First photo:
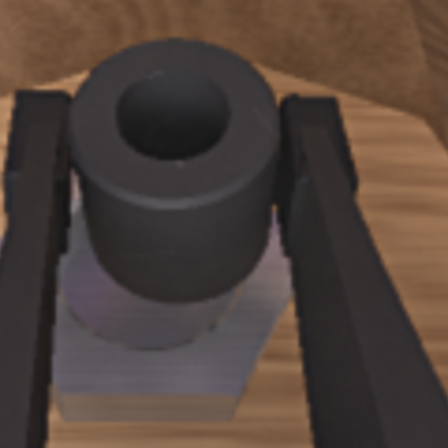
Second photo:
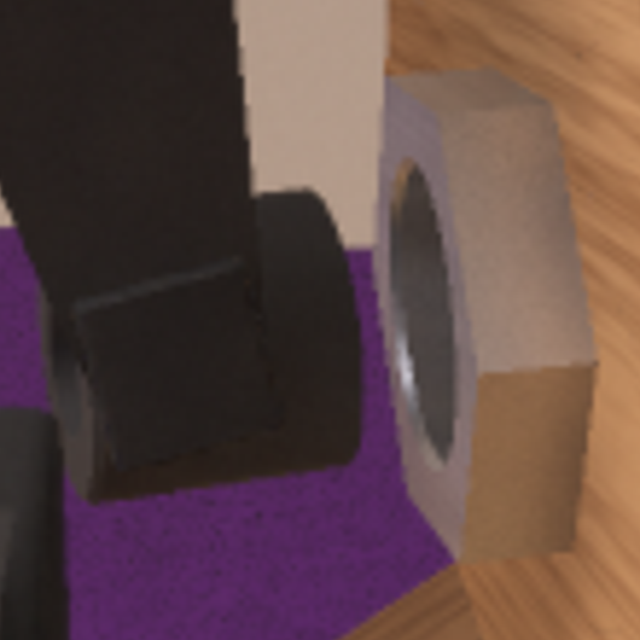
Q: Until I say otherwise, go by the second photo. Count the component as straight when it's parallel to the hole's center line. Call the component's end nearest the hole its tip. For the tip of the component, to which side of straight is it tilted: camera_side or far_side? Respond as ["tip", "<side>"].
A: ["tip", "far_side"]

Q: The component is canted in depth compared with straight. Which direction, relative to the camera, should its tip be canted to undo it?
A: Toward the camera

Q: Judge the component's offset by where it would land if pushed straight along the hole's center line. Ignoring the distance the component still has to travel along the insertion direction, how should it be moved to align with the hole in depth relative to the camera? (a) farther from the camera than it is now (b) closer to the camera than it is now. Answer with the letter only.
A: b

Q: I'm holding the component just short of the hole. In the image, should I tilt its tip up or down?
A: Down

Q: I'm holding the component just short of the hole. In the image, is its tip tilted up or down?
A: Up

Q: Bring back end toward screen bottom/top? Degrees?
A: Toward screen top, 2.2°
